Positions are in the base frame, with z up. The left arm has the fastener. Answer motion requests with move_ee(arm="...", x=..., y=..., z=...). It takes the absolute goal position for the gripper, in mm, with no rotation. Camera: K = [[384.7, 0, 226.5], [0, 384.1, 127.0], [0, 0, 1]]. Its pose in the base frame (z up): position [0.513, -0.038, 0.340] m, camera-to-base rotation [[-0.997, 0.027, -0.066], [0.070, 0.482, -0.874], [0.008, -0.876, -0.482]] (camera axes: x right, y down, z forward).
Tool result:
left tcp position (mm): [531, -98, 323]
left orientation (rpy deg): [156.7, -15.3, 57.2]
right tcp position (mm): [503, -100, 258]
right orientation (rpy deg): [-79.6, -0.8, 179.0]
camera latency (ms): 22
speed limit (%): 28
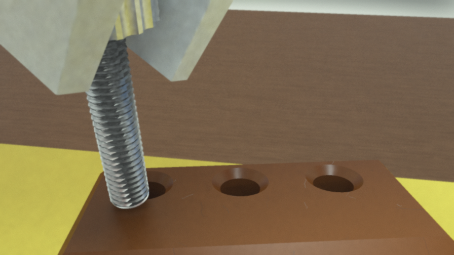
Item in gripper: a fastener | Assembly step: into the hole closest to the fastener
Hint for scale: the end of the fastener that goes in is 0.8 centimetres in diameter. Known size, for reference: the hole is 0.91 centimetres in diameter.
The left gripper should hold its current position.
move_ee(arm="left", x=531, y=-98, z=323)
